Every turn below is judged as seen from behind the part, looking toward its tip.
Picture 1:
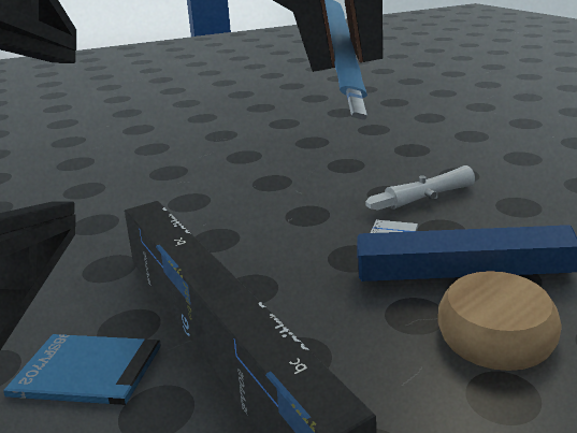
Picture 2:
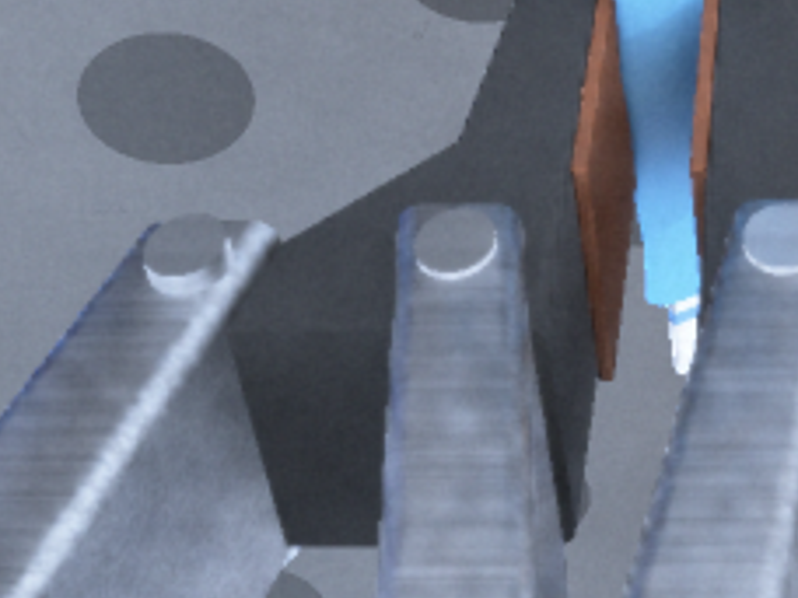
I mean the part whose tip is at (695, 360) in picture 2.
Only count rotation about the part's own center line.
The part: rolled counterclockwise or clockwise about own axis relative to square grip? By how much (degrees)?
26 degrees counterclockwise

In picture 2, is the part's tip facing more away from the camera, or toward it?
away

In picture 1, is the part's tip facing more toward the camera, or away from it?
toward

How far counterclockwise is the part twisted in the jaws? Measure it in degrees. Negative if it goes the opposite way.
26
